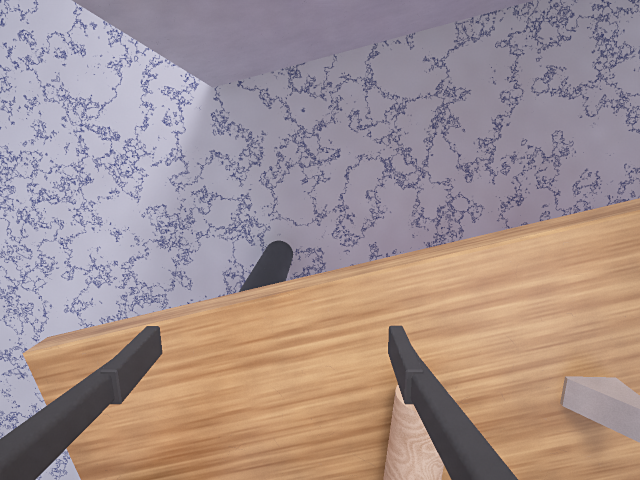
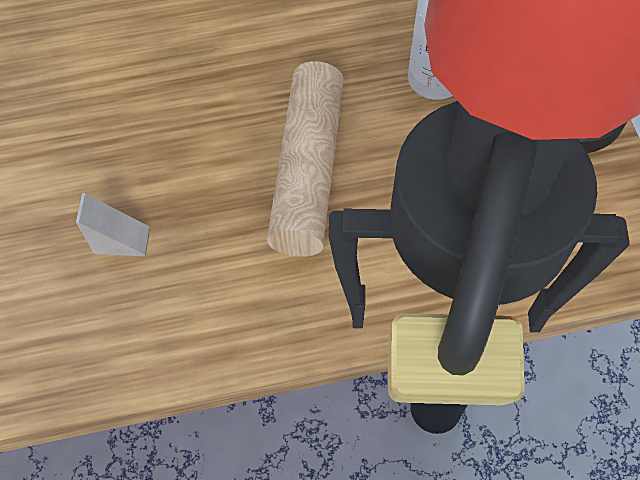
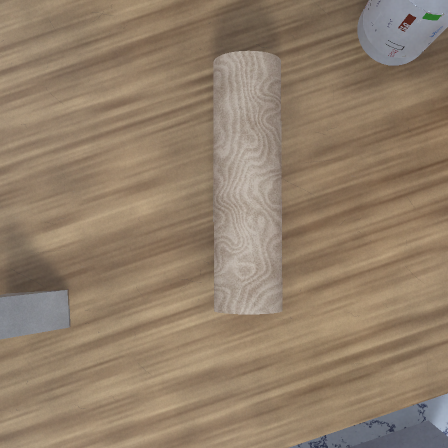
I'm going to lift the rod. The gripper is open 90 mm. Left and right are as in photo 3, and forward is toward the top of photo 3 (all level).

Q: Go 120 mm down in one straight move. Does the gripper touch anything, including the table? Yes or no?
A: Yes
